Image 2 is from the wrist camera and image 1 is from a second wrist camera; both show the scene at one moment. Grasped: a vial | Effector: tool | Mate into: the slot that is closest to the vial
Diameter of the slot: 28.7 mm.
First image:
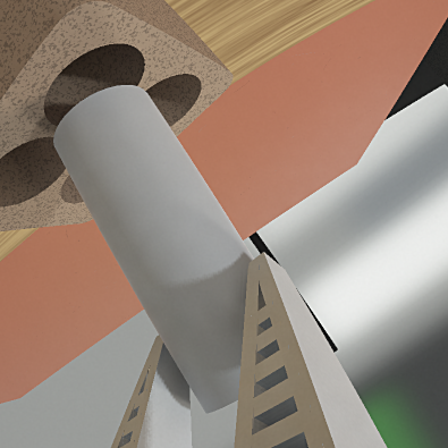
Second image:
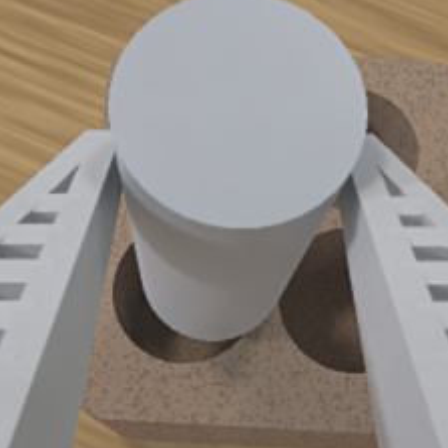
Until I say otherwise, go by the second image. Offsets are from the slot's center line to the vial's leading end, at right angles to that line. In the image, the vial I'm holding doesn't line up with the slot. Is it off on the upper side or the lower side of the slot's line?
upper
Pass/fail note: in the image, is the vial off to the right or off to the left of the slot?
Off to the right
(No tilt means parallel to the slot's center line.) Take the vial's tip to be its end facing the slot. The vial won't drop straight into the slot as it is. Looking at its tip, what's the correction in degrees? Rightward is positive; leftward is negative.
+3°
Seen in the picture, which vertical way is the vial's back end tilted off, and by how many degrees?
Down, 2°
